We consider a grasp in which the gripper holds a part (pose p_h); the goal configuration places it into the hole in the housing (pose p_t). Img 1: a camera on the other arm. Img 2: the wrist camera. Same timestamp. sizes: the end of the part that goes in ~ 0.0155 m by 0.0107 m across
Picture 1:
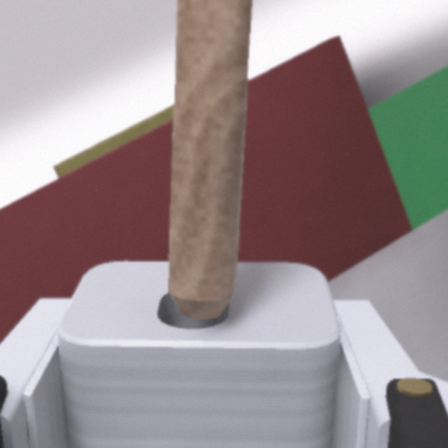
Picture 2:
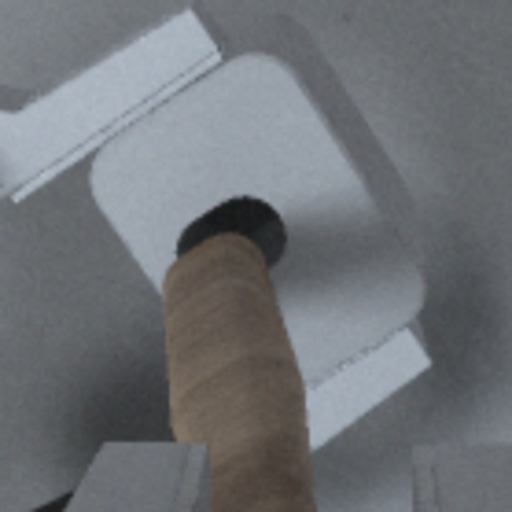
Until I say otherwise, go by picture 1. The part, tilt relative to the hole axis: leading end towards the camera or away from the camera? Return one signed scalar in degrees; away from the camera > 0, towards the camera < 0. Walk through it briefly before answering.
Leading end at [201, 310]
30 mm back along its center line: [210, 123]
If it were straight, that would be at [199, 126]
The difference has a component of 4.6 px away from the camera
At about 1.23 px/mm, that's 4.6 / 1.23 = 3.7 mm
Its tail end leans asin(3.7 / 30) = 7° that way, so its leading end points towards the camera
=> -7
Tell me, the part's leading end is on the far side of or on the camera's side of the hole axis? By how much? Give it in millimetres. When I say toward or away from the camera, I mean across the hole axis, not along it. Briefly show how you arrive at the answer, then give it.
Picture 1: leading end at [201, 310], hole at [193, 306]
Picture 2: leading end at [212, 272], hole at [231, 245]
Let g be the gap along the axis, d the offset away from picture 1's camera, and s the offset to the right in picture 1
s ≈ 1.3 mm
In picture 1 it looks -0.6 mm out along the axis: 0.9 g + 0.43 d = -0.6
In picture 2 it looks 4.4 mm out along the axis: 0.26 g - 0.78 d + 0.57 s = 4.4
Solving: g = 1.4 mm, d = -4.2 mm
=> Camera's side, 4.2 mm
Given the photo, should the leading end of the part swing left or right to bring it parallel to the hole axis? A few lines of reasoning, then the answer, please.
Leading end at [201, 310]
30 mm back along its center line: [210, 123]
If it were straight, that would be at [199, 126]
The difference has a component of 10.7 px right
At about 6.66 px/mm, that's 10.7 / 6.66 = 1.6 mm
Its tail end leans asin(1.6 / 30) = 3° that way, so its leading end points left
=> Right
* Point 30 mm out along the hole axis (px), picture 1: [191, 130]
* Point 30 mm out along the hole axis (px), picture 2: [213, 305]
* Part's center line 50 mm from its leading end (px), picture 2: [232, 373]
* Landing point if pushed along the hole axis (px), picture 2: [213, 269]
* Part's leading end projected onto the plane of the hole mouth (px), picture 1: [201, 317]
